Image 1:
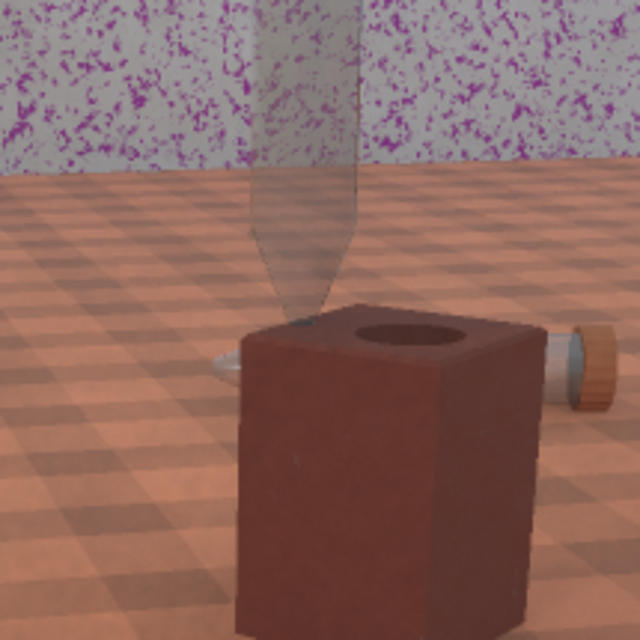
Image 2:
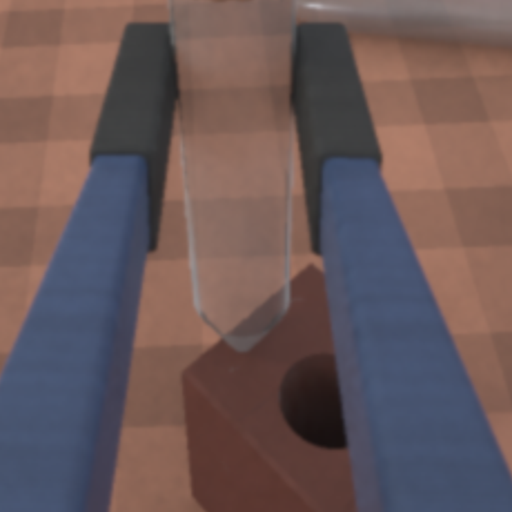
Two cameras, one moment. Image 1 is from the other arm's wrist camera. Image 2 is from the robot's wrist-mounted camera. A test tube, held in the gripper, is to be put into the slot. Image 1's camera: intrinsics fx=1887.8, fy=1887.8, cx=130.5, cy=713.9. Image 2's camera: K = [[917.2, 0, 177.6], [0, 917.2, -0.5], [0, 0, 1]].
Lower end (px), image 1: (301, 323)
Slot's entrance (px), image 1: (410, 334)
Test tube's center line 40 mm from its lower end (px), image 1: (306, 71)
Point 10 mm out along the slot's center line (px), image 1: (413, 272)
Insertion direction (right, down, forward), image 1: [0.00, 0.92, 0.38]
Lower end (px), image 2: (242, 341)
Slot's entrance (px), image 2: (329, 399)
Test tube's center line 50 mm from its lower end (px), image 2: (237, 165)
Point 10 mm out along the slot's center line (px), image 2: (332, 369)
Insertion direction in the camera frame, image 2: [0.05, 0.79, 0.62]
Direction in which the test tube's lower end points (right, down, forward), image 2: [0.06, 0.79, 0.62]
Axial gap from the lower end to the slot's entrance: 0.2 mm
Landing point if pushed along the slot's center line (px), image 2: (242, 342)
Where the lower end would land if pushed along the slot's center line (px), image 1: (301, 324)

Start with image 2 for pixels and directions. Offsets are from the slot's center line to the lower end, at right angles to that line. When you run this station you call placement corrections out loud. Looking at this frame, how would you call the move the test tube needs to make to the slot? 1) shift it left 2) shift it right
2

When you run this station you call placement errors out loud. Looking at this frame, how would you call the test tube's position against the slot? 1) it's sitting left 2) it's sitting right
1

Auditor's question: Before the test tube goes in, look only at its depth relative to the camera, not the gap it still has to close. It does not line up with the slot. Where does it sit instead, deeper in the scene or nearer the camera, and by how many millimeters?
Deeper in the scene, 9.7 mm

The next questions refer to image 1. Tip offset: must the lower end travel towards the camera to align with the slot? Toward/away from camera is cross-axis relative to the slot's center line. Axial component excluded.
Yes
